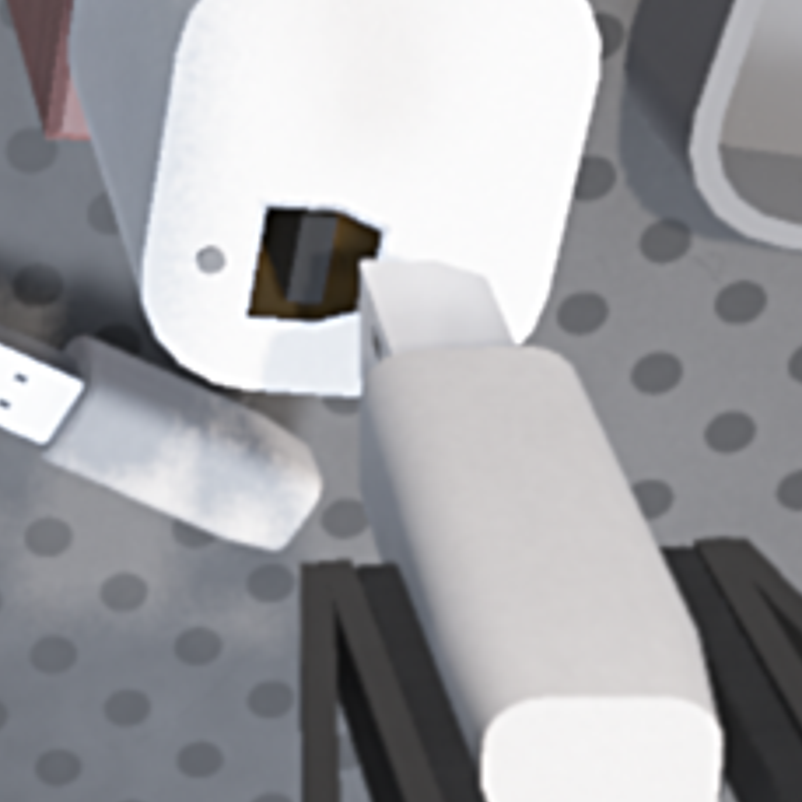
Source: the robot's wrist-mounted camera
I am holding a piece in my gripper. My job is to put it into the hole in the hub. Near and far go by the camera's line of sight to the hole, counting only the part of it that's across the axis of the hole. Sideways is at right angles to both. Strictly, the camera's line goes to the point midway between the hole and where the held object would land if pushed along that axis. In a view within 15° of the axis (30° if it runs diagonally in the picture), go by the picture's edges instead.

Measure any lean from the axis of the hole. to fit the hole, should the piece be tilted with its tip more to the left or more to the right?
left

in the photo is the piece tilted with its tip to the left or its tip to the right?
right

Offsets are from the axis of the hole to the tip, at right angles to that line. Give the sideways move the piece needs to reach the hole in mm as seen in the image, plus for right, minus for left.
-4.5 mm

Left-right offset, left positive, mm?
-4.5 mm

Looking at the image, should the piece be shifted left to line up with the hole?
Yes

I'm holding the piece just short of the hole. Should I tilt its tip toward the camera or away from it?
Toward the camera.

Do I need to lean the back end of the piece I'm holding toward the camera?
No.

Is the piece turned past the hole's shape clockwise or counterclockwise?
counterclockwise

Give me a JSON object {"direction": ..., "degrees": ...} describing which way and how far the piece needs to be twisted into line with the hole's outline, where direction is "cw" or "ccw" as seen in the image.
{"direction": "cw", "degrees": 9}
